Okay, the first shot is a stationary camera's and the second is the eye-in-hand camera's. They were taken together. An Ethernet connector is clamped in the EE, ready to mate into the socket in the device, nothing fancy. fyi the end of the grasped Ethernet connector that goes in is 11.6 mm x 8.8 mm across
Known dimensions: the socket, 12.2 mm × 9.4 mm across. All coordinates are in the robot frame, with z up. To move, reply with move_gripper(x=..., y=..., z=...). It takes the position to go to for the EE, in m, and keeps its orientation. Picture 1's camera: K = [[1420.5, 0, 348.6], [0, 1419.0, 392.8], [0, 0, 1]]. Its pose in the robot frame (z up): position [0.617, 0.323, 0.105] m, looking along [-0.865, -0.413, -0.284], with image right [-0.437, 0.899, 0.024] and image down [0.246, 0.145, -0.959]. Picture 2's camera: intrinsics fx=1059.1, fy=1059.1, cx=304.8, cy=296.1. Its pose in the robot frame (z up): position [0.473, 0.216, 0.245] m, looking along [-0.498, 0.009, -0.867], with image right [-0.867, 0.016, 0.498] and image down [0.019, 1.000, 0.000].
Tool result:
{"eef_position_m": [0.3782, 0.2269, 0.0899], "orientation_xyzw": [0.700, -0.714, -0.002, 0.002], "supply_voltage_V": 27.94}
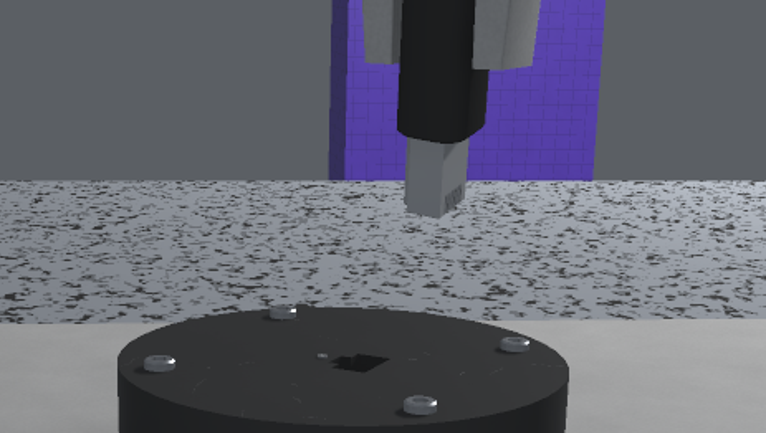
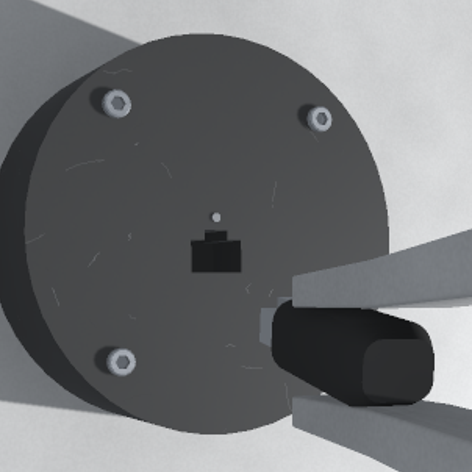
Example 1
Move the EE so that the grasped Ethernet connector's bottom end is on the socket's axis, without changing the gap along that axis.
move_gripper(x=0.3783, y=0.2124, z=0.0899)
